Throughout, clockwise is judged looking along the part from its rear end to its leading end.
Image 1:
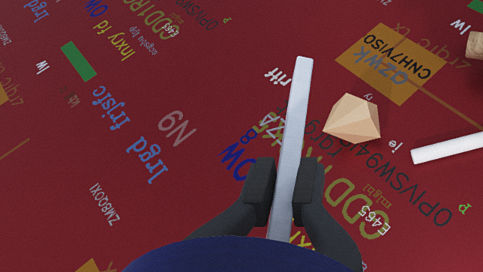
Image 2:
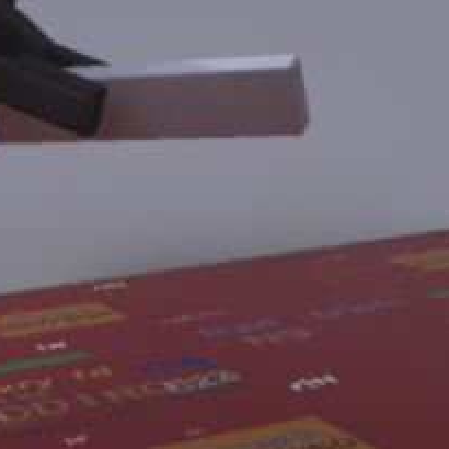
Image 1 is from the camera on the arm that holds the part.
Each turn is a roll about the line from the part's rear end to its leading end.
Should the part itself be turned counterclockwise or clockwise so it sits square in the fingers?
Counterclockwise
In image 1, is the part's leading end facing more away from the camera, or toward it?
Away
